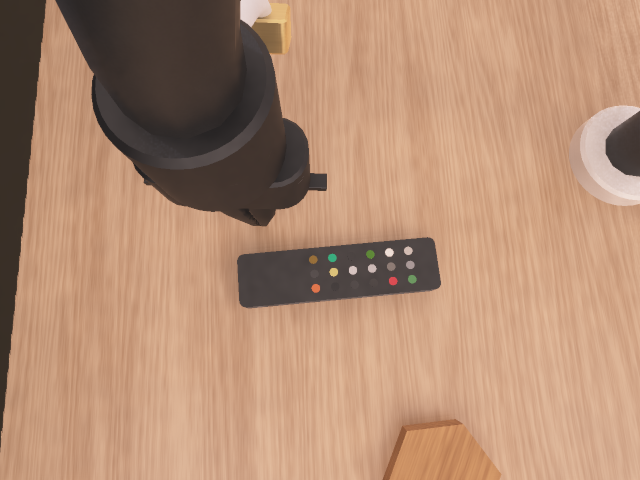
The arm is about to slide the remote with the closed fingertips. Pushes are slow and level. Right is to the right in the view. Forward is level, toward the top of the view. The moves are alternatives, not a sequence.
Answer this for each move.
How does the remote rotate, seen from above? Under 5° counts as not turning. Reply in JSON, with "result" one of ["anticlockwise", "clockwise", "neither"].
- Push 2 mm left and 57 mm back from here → {"result": "anticlockwise"}
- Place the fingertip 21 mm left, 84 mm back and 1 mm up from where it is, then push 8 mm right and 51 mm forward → {"result": "clockwise"}
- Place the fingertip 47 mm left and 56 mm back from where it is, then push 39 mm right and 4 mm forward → {"result": "neither"}
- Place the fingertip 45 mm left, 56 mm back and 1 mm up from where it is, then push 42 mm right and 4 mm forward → {"result": "neither"}
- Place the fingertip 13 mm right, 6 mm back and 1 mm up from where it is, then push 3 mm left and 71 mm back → {"result": "anticlockwise"}
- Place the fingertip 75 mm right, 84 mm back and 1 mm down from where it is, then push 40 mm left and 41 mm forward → {"result": "clockwise"}
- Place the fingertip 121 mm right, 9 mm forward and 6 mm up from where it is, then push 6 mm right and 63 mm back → {"result": "clockwise"}
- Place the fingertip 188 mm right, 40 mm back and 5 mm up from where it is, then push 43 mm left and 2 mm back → {"result": "neither"}
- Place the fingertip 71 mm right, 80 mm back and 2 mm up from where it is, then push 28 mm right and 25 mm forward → {"result": "anticlockwise"}
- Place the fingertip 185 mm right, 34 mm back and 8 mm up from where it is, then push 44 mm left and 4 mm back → {"result": "neither"}
